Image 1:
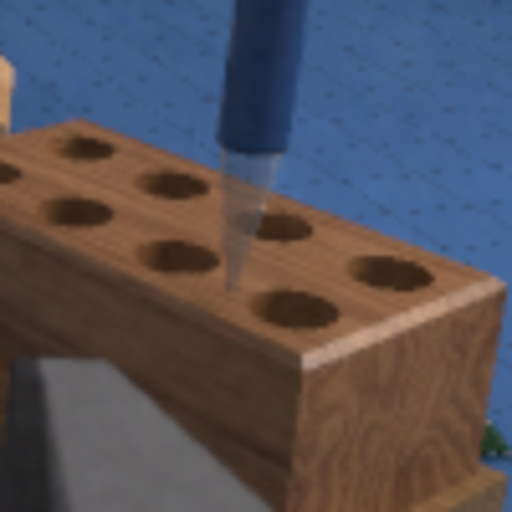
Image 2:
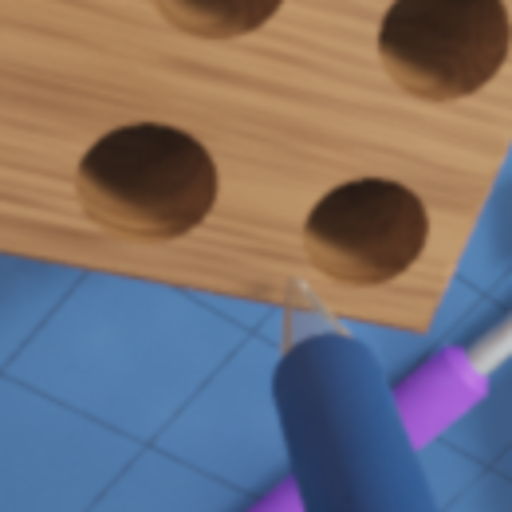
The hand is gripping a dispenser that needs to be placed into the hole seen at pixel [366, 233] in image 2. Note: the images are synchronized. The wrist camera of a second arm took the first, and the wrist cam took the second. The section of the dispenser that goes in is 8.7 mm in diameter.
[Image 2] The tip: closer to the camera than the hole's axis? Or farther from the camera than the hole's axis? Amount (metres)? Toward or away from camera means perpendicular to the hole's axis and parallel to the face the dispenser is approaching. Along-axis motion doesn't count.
0.0016 m farther
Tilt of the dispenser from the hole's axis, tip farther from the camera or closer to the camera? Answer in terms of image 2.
Farther
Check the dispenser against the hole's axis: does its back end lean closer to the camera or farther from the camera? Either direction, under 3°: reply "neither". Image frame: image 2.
Closer
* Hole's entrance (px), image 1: (292, 309)
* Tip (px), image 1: (231, 289)
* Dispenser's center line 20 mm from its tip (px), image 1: (250, 152)
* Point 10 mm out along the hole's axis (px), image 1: (300, 244)
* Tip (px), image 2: (294, 283)
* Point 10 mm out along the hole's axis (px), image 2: (386, 286)
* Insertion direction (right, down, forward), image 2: [-0.31, -0.59, 0.74]
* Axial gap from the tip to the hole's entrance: 0.0024 m
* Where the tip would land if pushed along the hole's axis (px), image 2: (290, 271)
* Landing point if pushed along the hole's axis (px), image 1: (229, 304)
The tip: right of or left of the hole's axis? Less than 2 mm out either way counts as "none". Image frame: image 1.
Left
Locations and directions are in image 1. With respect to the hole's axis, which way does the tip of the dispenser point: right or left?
Left
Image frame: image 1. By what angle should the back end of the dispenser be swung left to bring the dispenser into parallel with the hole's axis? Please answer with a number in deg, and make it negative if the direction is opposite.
1.8
